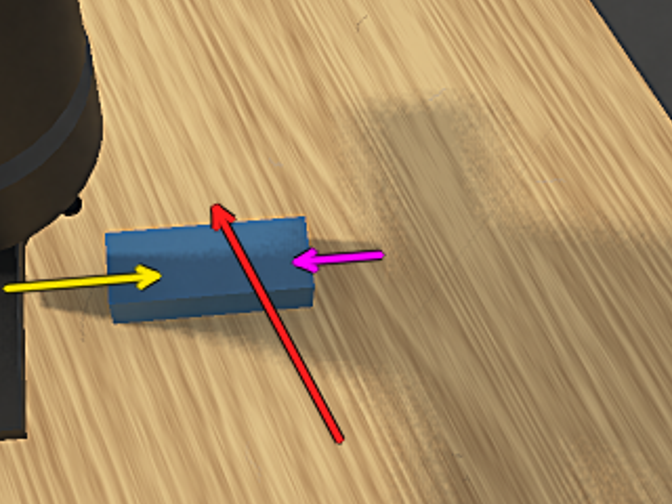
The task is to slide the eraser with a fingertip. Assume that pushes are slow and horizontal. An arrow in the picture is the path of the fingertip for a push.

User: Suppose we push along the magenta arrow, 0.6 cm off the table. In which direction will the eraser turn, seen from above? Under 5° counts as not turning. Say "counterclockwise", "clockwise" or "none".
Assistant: none
